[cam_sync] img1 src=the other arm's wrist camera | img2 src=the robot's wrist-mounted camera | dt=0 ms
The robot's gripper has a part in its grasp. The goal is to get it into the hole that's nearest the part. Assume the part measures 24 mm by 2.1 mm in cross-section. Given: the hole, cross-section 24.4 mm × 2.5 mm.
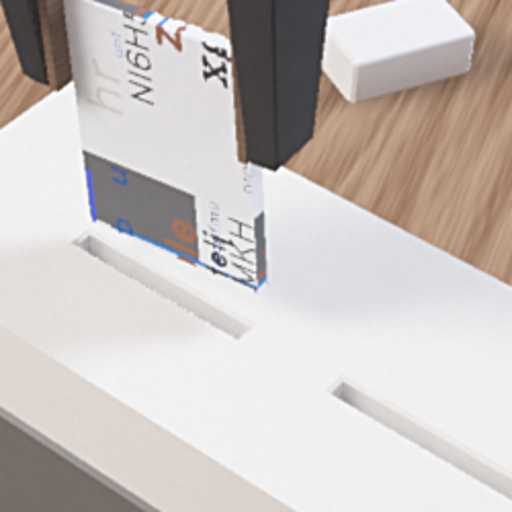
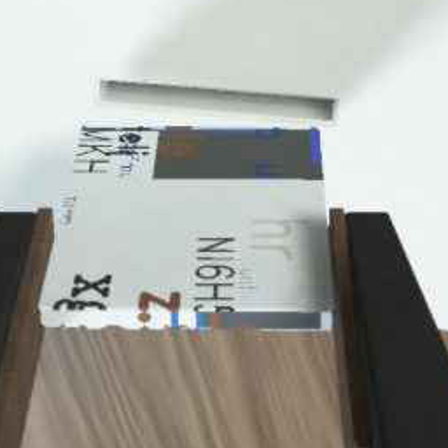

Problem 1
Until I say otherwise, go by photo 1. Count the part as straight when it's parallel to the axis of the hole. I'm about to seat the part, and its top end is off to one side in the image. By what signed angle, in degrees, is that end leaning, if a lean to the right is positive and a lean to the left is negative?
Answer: -4°
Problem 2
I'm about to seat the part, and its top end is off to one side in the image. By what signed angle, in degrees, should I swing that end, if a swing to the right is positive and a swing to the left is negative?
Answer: 4°
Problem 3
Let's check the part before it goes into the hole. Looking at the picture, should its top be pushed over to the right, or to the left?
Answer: Right
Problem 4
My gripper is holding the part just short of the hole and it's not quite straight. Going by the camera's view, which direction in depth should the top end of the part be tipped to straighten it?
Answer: Toward the camera
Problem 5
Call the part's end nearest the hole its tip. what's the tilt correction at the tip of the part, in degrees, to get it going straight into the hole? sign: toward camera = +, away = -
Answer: -3°
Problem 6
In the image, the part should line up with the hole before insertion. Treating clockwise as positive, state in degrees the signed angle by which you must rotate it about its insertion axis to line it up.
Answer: +2°
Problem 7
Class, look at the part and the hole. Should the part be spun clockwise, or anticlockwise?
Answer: clockwise
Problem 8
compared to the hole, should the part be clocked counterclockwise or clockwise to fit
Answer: clockwise
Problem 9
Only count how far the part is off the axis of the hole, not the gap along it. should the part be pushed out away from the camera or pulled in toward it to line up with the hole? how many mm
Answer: pulled in toward the camera, 0.7 mm
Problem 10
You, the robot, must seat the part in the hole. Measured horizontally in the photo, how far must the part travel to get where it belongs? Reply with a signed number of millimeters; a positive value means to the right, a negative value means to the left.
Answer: -1.7 mm
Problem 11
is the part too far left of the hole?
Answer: no
